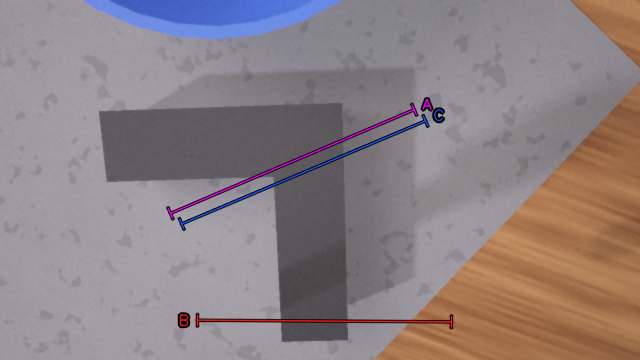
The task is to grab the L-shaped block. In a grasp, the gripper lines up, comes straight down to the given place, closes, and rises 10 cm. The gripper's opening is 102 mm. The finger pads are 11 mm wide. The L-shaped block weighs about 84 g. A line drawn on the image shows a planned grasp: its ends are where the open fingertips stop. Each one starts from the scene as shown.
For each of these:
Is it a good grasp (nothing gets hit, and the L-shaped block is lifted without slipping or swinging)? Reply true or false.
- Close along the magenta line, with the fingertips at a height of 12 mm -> true
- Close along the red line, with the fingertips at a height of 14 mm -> true
